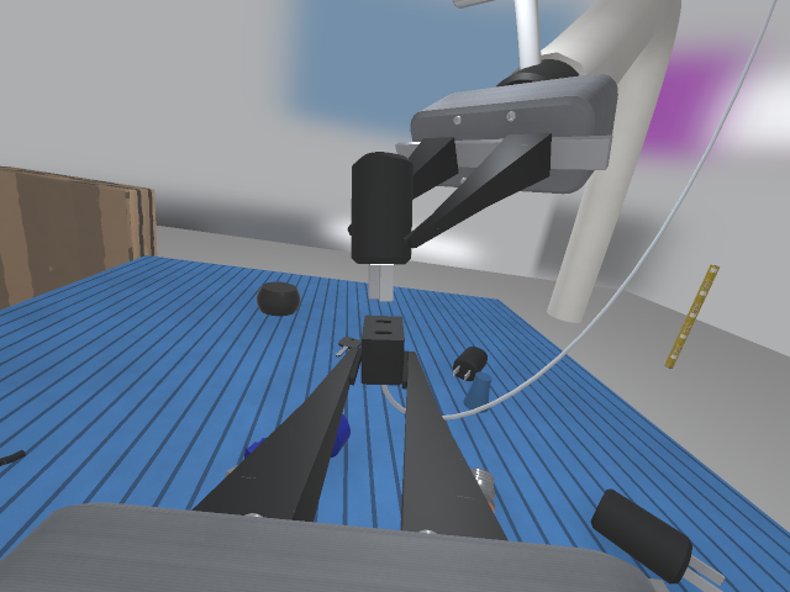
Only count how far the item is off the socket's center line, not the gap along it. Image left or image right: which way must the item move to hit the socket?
Image right
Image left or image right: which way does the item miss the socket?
Image left
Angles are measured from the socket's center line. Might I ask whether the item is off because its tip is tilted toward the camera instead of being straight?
Yes
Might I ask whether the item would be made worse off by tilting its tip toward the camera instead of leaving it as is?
Yes
